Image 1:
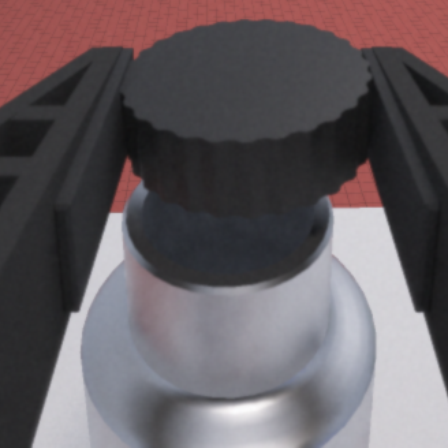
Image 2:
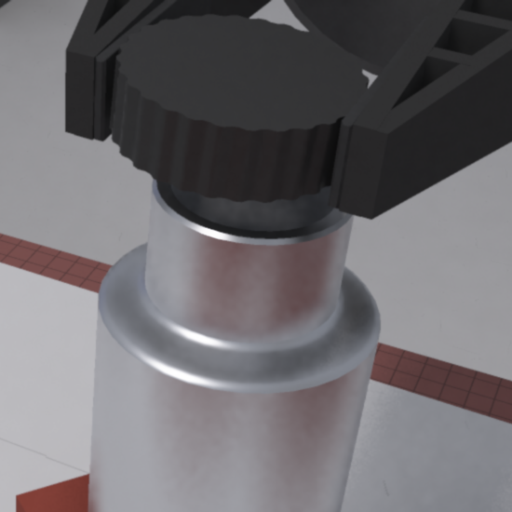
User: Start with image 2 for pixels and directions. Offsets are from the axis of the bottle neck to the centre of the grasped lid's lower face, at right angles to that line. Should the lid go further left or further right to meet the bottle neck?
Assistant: right

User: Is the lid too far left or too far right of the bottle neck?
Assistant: left

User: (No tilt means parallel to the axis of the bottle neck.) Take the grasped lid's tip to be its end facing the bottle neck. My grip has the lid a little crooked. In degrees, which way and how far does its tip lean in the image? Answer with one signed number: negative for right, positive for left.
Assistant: 3°

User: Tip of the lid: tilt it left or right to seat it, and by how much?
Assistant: Right by 3°

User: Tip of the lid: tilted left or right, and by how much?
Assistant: Left by 3°

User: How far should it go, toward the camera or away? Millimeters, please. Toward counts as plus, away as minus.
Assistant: -3 mm

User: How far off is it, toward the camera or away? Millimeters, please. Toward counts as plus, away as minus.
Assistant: +3 mm

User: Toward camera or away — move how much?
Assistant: 3 mm away from the camera.
